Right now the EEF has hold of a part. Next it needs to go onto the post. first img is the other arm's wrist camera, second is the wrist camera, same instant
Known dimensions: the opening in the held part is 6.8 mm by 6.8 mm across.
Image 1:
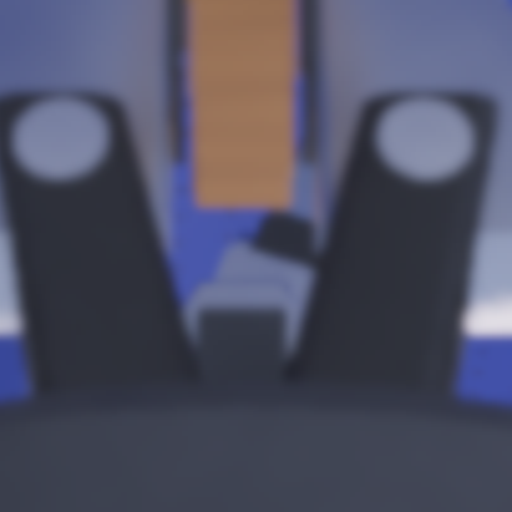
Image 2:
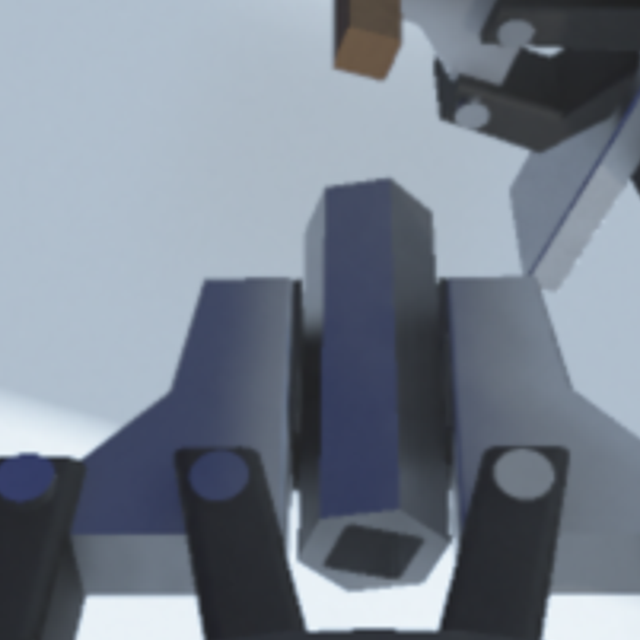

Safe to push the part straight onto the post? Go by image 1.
Yes. It's lined up and straight, so guide it straight on.
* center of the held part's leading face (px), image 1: (242, 349)
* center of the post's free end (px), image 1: (243, 164)
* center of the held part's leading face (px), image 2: (368, 219)
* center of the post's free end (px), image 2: (367, 54)
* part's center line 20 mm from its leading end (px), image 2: (370, 381)
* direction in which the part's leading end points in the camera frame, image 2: [0.00, -0.68, 0.74]
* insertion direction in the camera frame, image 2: [0.01, -0.68, 0.74]
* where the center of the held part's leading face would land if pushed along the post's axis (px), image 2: (367, 54)
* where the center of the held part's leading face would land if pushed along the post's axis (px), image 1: (241, 164)
